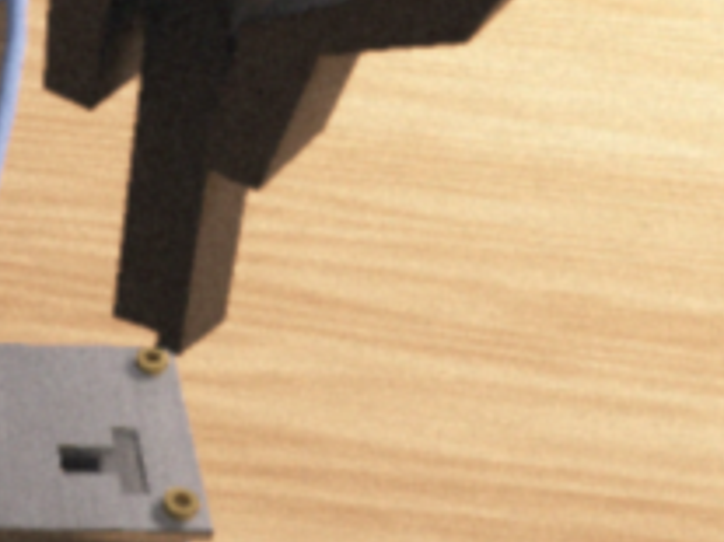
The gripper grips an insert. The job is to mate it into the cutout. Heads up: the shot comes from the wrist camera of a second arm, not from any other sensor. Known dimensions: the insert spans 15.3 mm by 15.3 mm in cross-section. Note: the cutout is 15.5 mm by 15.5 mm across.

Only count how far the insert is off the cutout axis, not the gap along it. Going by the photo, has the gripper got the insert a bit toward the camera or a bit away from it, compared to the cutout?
A bit away from the camera, 1.5 mm.
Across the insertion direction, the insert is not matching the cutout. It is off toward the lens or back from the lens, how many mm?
Back from the lens, 1.5 mm.
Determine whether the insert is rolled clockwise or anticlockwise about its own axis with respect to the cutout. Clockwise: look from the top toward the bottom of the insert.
clockwise
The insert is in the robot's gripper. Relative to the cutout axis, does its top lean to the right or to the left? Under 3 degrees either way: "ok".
left
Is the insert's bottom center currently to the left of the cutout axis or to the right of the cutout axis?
right
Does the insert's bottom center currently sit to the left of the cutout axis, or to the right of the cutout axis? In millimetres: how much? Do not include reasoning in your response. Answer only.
right, 4.0 mm
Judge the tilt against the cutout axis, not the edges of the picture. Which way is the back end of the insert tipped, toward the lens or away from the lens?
Away from the lens
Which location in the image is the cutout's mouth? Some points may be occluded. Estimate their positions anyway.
(100, 459)
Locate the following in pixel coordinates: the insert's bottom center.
(160, 326)
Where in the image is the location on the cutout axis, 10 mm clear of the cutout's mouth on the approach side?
(109, 425)
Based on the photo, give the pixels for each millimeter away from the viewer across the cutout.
4.1
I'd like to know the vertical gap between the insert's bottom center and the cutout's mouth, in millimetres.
35.1 mm
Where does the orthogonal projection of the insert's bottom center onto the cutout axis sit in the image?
(135, 326)
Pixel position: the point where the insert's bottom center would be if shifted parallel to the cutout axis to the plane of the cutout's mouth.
(123, 459)
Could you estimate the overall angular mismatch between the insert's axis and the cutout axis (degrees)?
16 degrees
